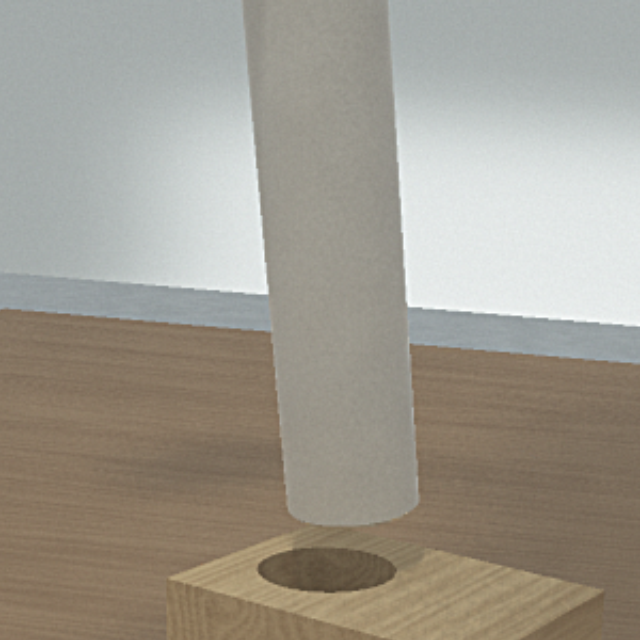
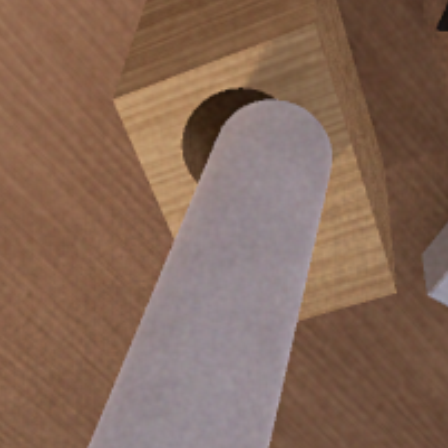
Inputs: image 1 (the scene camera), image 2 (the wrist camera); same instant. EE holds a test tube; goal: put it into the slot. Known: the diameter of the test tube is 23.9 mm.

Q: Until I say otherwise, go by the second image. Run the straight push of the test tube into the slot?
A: Not yet. Tilt the test tube's rear end 6 degrees right, pivoting on its leading end. Shift the test tube 7 mm left and 3 mm away from the camera. Then slide it straight in.

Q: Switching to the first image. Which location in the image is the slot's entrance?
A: [327, 569]

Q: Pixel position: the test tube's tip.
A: [354, 508]

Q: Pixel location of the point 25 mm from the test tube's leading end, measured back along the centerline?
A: [343, 376]

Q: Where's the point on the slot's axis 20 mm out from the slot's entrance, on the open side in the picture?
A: [329, 462]

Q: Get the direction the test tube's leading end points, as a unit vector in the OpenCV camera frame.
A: [0.03, 0.94, 0.34]

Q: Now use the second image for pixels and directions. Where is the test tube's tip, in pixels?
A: [273, 156]

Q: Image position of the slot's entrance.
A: [240, 146]

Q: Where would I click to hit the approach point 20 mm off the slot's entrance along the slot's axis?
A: [235, 191]

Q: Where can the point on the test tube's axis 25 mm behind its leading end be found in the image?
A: [255, 214]

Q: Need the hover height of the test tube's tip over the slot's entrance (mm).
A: 10

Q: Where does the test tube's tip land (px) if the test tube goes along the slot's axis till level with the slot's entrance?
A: [274, 135]

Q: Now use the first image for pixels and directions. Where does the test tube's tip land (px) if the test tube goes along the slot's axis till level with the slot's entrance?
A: [352, 558]

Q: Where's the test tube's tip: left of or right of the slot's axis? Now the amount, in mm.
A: 5 mm right

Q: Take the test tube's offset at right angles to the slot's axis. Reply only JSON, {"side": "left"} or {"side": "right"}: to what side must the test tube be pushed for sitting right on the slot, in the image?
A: {"side": "left"}
